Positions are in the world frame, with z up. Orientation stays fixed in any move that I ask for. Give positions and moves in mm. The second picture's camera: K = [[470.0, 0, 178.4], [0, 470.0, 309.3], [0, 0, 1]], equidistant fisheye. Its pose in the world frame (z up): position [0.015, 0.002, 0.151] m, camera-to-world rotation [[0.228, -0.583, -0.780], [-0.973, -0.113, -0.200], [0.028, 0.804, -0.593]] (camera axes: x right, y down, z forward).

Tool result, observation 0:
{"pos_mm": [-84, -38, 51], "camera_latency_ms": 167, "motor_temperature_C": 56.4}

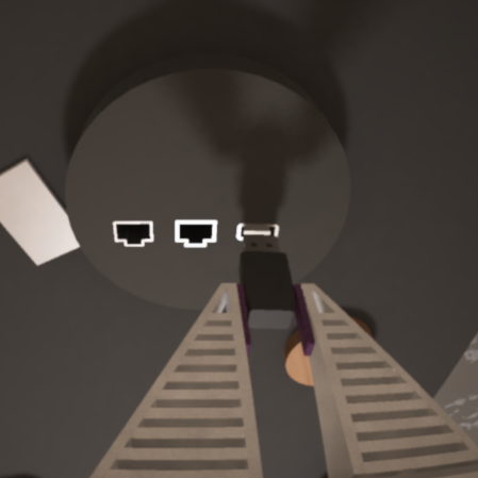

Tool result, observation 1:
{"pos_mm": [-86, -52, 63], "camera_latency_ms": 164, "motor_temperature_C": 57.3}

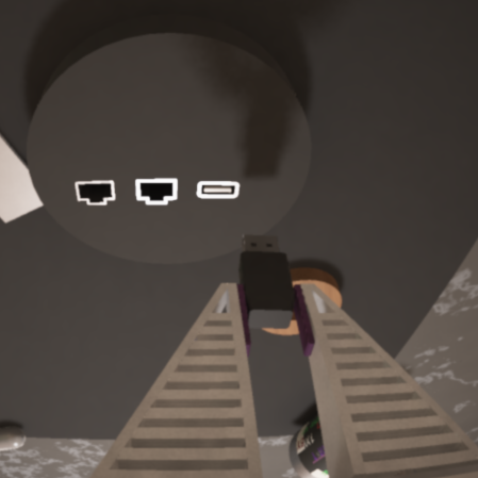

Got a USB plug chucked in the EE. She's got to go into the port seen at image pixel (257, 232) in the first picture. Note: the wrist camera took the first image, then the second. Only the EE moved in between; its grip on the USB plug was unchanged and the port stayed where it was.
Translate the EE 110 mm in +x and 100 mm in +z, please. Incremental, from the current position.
[110, 0, 100]
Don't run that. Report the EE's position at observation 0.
[-84, -38, 51]
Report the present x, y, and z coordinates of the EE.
[-86, -52, 63]
